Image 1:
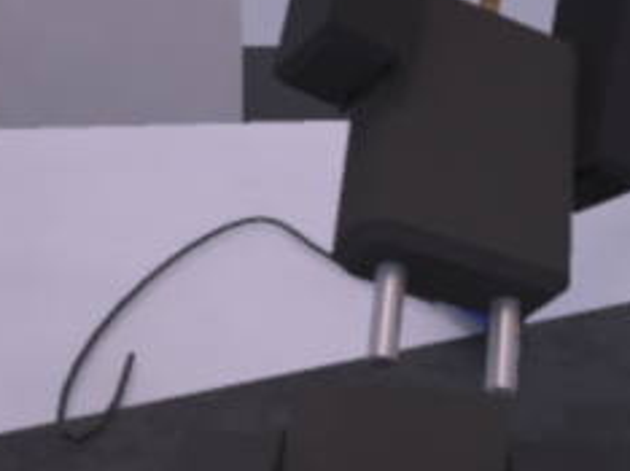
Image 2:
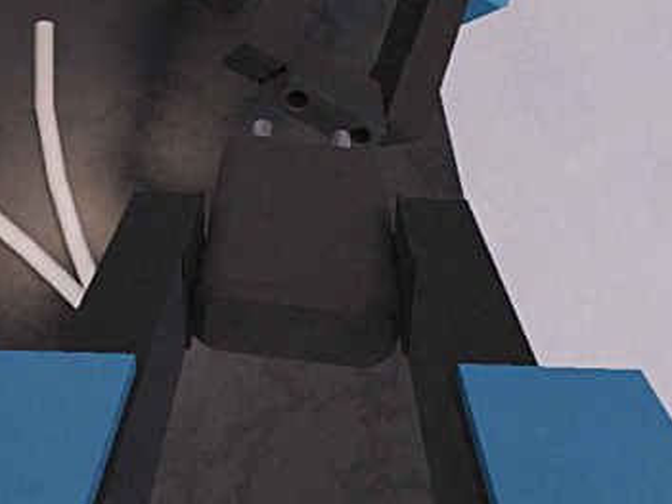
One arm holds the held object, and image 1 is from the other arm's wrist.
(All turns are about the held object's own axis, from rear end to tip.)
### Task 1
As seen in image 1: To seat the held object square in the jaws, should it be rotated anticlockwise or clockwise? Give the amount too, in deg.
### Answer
Clockwise, 7 degrees
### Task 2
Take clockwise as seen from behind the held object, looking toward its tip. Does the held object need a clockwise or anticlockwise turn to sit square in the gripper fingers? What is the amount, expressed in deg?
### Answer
Anticlockwise, 7 degrees
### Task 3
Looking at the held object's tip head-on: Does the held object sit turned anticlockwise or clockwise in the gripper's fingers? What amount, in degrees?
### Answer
Anticlockwise, 7 degrees
